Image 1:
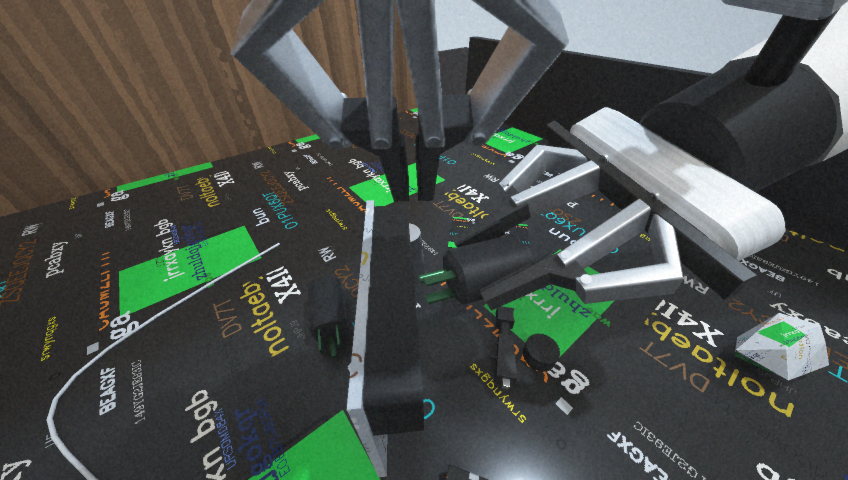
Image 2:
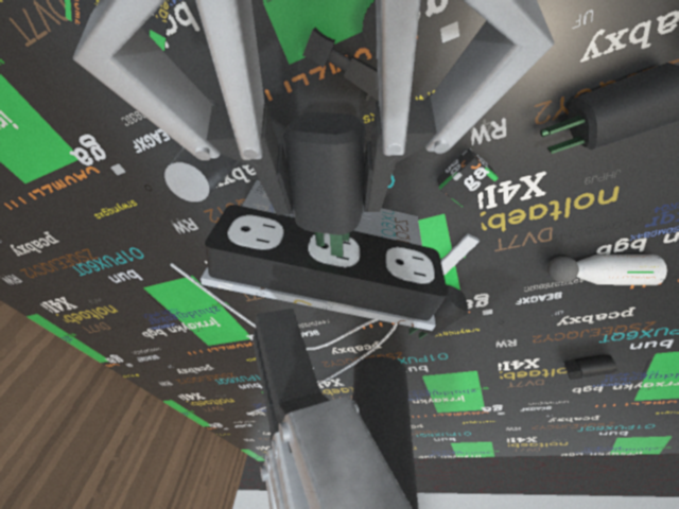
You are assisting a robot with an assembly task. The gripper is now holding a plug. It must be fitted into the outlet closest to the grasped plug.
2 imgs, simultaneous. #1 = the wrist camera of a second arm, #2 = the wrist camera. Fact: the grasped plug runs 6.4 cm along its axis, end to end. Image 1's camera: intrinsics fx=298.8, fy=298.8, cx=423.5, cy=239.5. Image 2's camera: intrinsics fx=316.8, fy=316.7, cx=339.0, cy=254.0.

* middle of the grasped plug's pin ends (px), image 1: [422, 285]
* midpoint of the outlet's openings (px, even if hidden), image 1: [413, 295]
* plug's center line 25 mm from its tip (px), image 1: [463, 274]
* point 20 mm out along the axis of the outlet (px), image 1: [449, 292]
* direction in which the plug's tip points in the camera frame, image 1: [-0.95, 0.21, -0.23]
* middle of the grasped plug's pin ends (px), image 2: [331, 246]
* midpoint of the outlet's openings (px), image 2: [334, 248]
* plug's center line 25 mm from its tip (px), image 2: [328, 206]
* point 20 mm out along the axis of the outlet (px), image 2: [342, 219]
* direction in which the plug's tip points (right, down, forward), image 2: [0.02, 0.74, 0.67]
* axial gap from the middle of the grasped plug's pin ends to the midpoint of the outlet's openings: 5.0 mm
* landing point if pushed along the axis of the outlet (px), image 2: [329, 253]
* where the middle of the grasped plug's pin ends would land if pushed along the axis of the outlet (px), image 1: [413, 286]
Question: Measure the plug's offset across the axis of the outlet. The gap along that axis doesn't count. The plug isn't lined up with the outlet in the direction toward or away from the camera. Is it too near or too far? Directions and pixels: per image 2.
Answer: Too near
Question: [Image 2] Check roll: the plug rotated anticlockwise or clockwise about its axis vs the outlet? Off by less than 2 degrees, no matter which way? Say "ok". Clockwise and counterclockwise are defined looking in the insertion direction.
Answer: clockwise
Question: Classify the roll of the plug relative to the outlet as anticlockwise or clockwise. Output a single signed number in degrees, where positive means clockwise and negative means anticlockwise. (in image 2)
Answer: +10
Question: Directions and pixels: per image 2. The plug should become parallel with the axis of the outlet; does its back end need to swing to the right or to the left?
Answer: right
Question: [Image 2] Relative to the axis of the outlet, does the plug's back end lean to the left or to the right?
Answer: left
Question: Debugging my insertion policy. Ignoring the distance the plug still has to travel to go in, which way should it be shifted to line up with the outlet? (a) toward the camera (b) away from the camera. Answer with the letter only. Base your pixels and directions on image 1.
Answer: b
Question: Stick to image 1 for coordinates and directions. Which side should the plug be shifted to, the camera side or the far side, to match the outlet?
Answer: The far side, 2.4 mm.
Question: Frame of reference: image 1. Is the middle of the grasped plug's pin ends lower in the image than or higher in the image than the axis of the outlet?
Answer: higher
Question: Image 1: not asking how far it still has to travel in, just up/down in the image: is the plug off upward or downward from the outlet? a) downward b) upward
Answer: b
